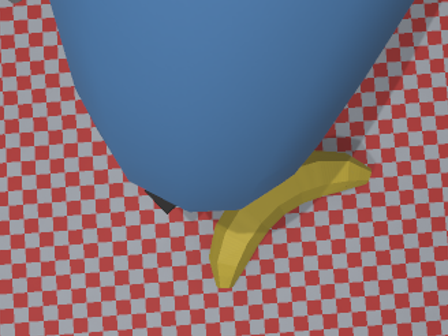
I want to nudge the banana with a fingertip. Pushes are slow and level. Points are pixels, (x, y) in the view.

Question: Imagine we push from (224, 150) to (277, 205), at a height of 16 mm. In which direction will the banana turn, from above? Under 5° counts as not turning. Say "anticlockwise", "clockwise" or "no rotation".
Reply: no rotation
